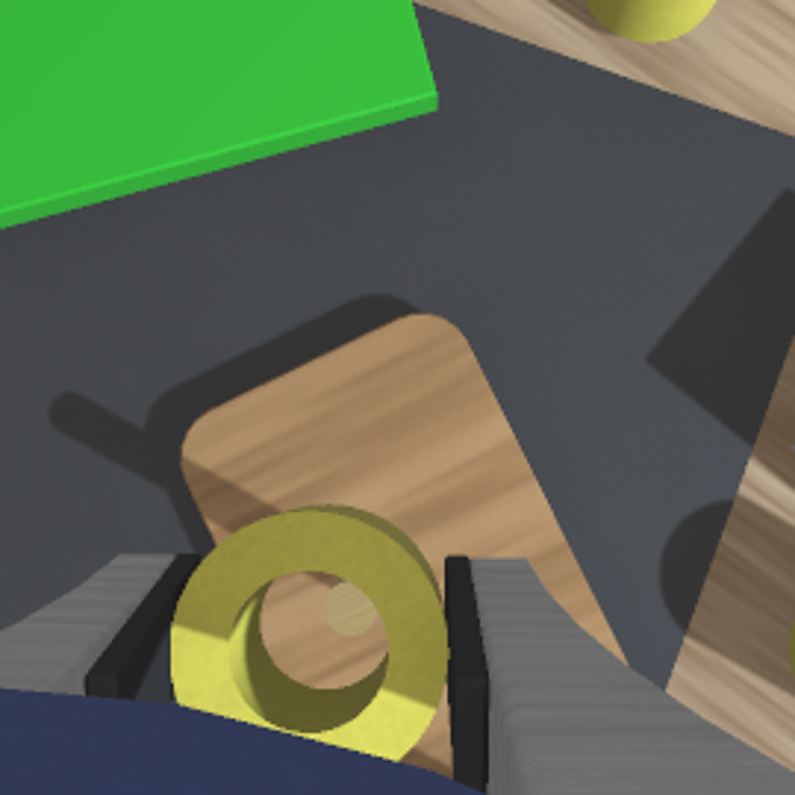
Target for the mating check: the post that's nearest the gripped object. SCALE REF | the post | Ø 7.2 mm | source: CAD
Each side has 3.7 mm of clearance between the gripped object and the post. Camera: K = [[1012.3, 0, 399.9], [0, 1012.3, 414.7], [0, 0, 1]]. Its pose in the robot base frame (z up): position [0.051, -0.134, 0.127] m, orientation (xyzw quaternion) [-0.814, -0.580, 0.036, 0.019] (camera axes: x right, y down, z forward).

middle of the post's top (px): (350, 608)
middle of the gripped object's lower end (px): (327, 621)
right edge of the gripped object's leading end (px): (444, 621)
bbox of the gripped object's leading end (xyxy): [211, 504, 443, 739]
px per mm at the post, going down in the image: 7.6
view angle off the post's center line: 8°
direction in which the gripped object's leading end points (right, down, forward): [0.02, 0.05, 1.00]
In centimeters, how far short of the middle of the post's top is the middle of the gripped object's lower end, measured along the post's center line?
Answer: Can't tell exactly from nearly end-on: about 1.70 to 3.10 cm. A side view would settle it.
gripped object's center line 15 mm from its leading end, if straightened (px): (310, 642)
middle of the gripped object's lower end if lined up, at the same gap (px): (331, 635)
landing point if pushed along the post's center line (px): (347, 597)
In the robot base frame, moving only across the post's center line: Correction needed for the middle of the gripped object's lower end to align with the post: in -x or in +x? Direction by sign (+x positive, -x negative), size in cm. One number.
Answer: 0.15
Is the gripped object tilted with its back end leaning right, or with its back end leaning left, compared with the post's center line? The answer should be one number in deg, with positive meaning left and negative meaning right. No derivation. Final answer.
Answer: -1
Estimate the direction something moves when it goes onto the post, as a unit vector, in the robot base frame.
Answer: [0.00, 0.00, -1.00]
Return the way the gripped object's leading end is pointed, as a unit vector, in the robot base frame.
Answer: [-0.02, -0.01, -1.00]
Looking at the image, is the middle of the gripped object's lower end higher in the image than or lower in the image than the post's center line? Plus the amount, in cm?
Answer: higher, 0.15 cm
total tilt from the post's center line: 1°
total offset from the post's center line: 0.15 cm
